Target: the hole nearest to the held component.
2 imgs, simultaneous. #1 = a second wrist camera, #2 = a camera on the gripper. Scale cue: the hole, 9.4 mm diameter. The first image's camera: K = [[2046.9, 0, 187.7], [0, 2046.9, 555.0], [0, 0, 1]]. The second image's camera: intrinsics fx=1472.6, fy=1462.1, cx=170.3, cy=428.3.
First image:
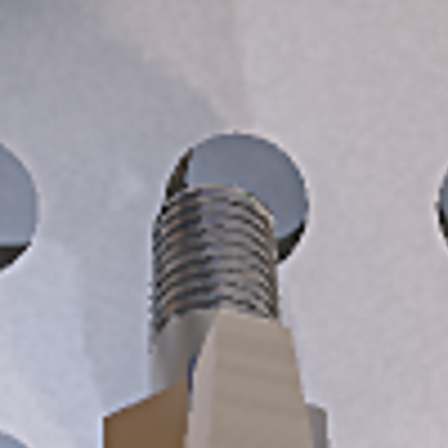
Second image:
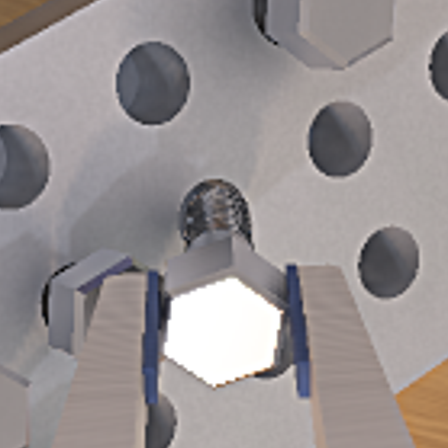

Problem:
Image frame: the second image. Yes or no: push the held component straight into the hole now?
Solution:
No. Tilt the held component's tail end 24° toward the top of the picture and 22° to the far side, pivoting on its tip. Move the held component 1.4 mm to the far side. Then slide it straight in.
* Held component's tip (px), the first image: (214, 229)
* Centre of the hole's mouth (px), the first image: (236, 206)
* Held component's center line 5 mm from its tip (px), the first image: (214, 282)
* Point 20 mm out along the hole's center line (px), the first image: (206, 256)
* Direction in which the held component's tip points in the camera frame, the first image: [0.00, -0.76, 0.65]
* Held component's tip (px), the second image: (218, 217)
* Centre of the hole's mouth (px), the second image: (213, 218)
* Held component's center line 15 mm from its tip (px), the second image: (220, 275)
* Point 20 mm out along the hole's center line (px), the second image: (301, 238)
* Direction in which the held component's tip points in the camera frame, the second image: [0.01, -0.54, 0.84]
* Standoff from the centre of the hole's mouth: 3.6 mm
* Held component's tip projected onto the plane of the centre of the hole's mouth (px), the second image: (203, 214)
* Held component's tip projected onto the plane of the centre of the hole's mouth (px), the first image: (219, 221)
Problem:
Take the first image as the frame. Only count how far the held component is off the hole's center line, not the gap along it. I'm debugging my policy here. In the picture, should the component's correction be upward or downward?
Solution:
Upward
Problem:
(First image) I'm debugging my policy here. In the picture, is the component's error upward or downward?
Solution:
Downward
